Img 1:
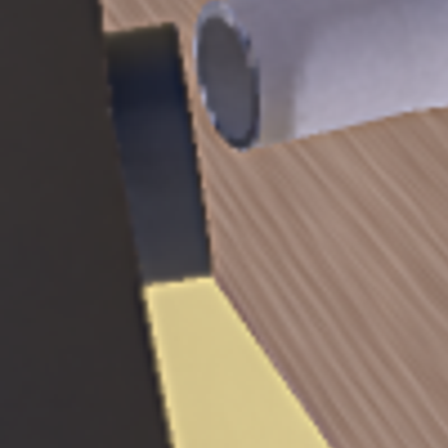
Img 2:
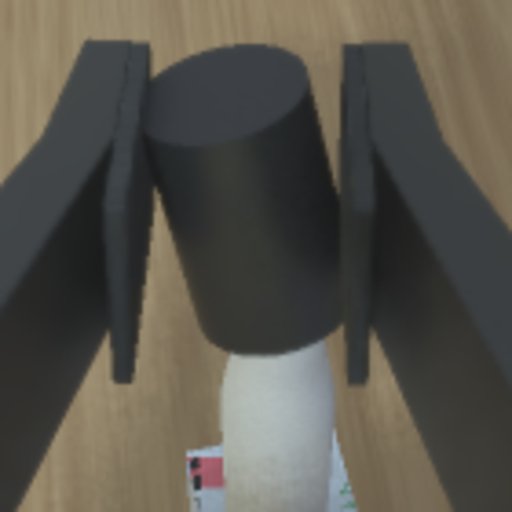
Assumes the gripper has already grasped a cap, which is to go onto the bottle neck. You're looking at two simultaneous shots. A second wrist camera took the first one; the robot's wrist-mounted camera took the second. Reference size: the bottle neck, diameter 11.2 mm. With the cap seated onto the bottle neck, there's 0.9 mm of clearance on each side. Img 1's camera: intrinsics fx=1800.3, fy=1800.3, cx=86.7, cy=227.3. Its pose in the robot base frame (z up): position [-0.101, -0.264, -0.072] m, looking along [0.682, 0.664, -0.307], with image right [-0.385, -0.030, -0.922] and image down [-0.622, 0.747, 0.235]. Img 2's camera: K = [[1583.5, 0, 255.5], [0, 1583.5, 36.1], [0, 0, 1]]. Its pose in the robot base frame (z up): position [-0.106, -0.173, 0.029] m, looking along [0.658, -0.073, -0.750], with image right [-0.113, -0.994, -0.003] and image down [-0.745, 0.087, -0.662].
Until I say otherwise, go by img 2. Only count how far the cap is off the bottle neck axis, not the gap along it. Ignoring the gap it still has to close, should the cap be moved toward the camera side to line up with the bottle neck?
No
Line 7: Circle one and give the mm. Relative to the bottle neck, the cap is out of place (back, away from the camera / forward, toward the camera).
Forward, toward the camera, 5.8 mm
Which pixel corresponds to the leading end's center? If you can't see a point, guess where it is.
x=278, y=301
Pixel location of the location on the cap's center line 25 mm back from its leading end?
x=226, y=112
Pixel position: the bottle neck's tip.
x=279, y=281
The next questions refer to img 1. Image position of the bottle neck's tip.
x=225, y=77
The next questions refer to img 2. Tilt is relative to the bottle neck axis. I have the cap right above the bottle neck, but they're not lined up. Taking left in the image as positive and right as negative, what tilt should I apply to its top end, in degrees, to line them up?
-13°
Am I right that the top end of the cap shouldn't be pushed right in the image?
No
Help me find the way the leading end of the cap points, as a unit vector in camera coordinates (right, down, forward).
[0.21, 0.84, 0.50]
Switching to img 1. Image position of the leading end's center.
x=195, y=149
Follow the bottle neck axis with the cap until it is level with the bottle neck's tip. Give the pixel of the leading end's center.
x=259, y=133
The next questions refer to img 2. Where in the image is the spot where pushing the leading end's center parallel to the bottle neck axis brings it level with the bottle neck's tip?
x=277, y=325
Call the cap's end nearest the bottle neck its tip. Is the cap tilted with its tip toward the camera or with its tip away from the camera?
It's tilted 18° with its tip toward the camera.
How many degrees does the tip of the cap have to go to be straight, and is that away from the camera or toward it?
18°, away from the camera
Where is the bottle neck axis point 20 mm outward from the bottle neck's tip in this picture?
x=281, y=176
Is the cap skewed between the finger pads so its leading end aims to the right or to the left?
Right
